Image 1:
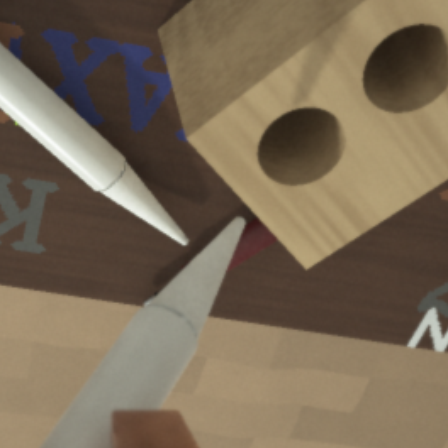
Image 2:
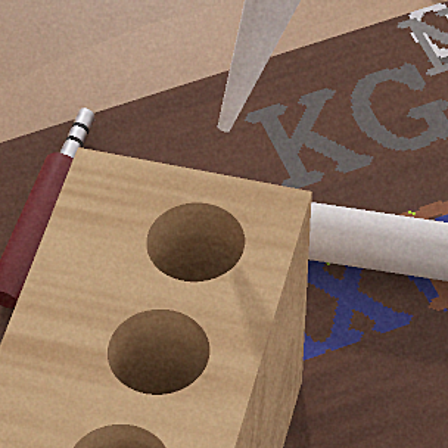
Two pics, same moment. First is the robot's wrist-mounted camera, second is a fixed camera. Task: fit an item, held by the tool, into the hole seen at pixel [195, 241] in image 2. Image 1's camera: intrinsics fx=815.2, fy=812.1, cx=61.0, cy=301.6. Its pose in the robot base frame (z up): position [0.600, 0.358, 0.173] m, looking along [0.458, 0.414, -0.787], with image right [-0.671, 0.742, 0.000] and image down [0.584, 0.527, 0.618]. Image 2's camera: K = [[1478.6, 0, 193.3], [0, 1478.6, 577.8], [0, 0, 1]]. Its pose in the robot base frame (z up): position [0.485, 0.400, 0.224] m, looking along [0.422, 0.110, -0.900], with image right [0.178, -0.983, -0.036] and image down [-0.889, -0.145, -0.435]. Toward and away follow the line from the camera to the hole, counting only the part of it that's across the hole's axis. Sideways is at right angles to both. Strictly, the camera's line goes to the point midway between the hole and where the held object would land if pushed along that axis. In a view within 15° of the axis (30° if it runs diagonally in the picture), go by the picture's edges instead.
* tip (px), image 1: (240, 221)
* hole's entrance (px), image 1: (301, 147)
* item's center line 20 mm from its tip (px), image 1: (187, 299)
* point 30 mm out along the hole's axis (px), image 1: (352, 249)
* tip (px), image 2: (223, 128)
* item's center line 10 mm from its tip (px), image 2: (247, 63)
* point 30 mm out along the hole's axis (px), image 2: (187, 91)
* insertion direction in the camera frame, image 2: [0.04, 0.43, 0.90]
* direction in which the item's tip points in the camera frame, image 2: [-0.33, 0.73, 0.60]
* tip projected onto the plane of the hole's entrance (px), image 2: (224, 171)
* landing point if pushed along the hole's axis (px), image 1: (231, 193)
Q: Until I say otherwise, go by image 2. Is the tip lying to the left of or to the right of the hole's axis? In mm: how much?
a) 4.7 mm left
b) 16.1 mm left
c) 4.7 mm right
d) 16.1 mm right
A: c
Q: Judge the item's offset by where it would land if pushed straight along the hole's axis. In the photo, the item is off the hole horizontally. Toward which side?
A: The right side
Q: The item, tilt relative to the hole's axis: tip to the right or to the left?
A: left
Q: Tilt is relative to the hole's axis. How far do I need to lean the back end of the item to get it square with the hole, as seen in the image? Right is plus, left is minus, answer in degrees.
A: -21.6°
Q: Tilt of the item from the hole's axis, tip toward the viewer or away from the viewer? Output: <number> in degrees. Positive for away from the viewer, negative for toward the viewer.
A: -25.0
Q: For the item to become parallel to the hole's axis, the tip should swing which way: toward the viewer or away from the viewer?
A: away
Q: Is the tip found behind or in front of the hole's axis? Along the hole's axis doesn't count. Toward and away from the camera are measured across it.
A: behind
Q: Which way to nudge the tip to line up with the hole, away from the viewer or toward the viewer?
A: toward
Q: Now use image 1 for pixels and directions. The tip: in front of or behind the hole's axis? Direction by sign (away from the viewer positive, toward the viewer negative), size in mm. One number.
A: 3.0
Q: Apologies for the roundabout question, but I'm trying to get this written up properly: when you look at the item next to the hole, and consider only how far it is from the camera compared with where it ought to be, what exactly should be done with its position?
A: Move it closer to the camera
